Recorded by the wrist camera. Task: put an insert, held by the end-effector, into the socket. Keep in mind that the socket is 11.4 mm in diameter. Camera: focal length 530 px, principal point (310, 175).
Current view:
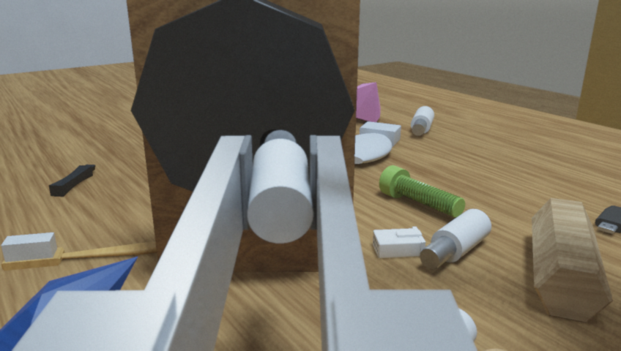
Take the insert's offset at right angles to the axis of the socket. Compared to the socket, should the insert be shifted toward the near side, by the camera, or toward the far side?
Toward the far side, 9.3 mm.

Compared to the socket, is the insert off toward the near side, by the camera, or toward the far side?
Toward the near side, 9.3 mm.

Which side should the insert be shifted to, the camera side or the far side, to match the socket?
The far side, 9.3 mm.

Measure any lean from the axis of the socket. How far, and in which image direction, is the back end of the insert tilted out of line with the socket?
3° to the right

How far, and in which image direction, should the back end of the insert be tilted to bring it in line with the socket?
3° to the left

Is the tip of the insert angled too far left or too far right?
Too far left

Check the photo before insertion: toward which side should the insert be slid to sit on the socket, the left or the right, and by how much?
The left, 2.2 mm

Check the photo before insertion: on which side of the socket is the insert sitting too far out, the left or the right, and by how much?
The right, 2.2 mm

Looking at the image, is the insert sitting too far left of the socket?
No

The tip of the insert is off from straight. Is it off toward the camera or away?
toward
